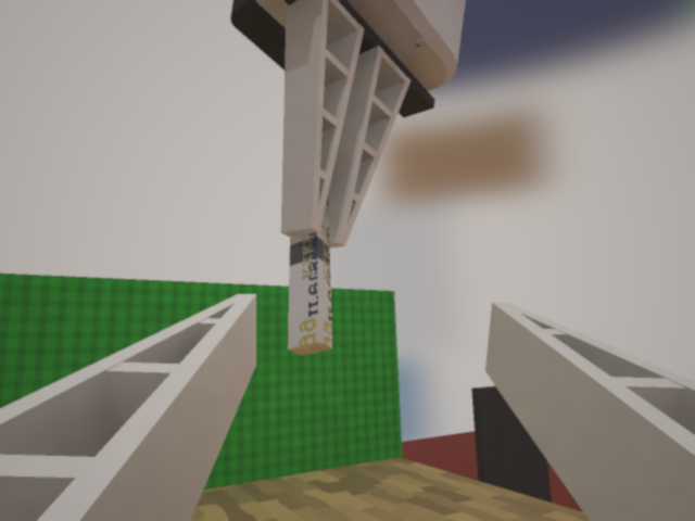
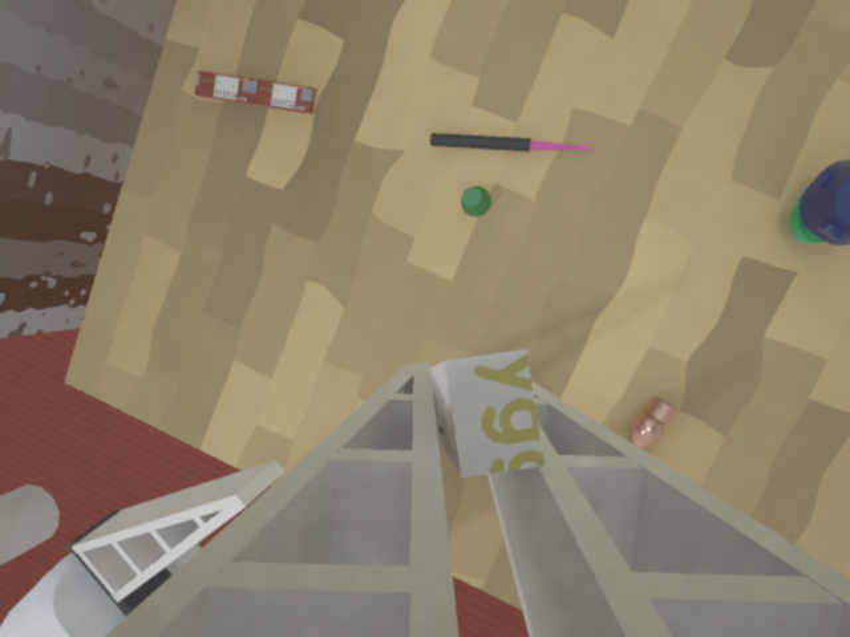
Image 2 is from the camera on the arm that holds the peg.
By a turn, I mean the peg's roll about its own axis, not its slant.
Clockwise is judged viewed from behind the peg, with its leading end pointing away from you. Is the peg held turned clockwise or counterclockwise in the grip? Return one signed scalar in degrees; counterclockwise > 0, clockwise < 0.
10
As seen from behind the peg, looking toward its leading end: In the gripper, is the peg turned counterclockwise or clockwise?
Counterclockwise
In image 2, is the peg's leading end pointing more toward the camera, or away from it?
Away
